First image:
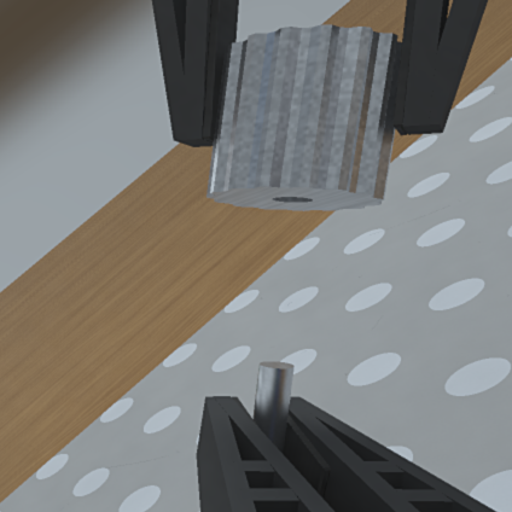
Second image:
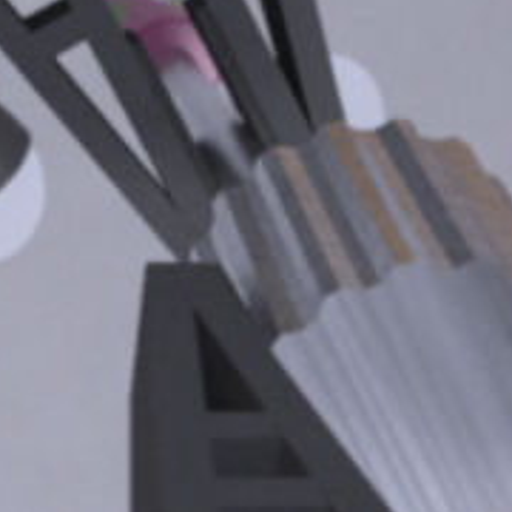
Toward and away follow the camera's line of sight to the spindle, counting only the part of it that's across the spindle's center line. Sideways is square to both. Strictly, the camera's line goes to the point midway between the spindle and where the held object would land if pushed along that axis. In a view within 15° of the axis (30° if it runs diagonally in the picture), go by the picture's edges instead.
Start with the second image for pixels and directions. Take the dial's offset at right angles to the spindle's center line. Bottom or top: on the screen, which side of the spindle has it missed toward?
top
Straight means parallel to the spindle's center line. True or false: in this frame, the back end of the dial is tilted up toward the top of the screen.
False
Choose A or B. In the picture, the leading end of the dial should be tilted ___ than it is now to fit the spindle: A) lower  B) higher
A
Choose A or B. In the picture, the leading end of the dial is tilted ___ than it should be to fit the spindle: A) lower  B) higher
B
